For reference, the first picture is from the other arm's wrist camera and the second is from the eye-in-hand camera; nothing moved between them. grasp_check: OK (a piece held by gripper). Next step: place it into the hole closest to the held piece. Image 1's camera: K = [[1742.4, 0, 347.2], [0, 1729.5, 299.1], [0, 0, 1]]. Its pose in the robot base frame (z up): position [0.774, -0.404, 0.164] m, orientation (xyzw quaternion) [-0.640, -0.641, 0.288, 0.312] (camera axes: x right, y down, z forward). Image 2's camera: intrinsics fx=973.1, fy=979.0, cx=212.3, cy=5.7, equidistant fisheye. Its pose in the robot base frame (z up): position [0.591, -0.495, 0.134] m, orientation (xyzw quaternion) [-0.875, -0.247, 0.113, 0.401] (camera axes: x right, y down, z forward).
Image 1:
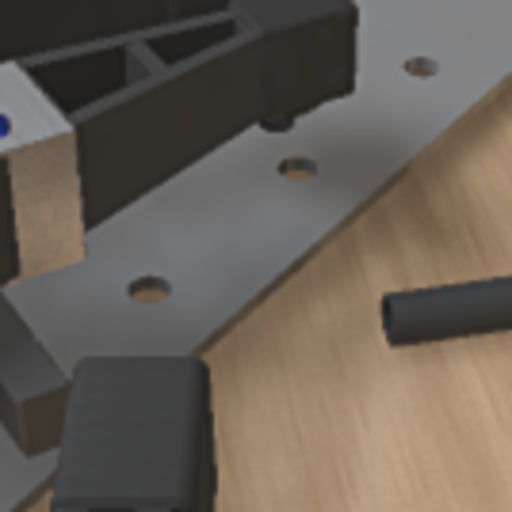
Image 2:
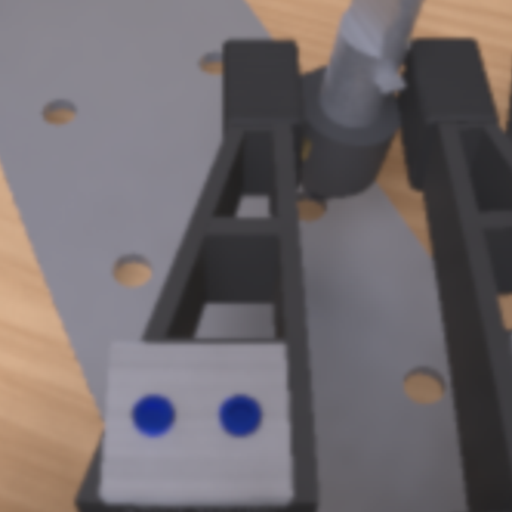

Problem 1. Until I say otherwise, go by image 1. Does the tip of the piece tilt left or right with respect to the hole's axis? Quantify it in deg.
Unclear from this view: somewhere between 21 deg left and 7 deg right. I'd look again from closer, or from another side.
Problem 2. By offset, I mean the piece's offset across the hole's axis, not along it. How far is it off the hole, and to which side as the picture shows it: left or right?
3.5 mm to the left
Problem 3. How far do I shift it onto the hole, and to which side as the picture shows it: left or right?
3.5 mm to the right
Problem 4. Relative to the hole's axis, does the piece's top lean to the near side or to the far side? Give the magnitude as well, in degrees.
Hard to tell from this view: probably between 32 deg to the near side and 4 deg to the near side. A closer look or another angle would help.
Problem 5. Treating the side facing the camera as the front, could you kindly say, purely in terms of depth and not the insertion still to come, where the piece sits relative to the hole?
In front of it
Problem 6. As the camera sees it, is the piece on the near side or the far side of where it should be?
the near side
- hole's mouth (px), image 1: (297, 168)
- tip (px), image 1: (275, 120)
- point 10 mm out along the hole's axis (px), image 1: (298, 115)
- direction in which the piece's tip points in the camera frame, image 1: [-0.08, 0.67, 0.74]
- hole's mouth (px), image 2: (308, 206)
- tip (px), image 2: (320, 185)
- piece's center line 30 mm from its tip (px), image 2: (370, 46)
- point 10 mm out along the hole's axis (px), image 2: (312, 166)
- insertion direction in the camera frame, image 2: [0.00, 0.76, 0.65]
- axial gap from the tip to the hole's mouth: 10.9 mm
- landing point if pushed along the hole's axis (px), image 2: (314, 228)
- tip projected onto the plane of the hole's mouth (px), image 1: (275, 179)
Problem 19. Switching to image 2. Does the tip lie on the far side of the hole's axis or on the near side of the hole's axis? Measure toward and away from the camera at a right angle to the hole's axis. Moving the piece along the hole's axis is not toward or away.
near side
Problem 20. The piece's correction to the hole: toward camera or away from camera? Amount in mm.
Away from camera, 4.3 mm.
